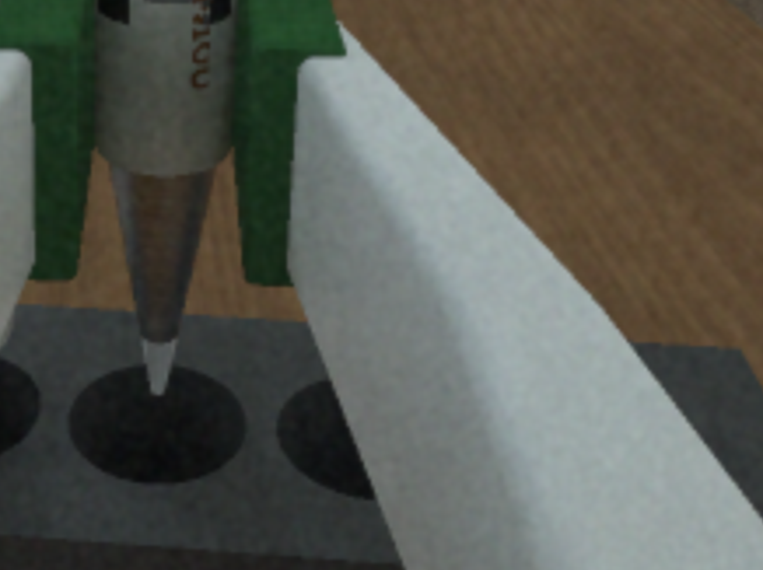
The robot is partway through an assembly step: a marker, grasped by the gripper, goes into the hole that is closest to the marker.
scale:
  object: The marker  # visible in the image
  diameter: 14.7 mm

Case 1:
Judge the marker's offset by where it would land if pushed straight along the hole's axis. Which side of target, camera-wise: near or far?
Near.
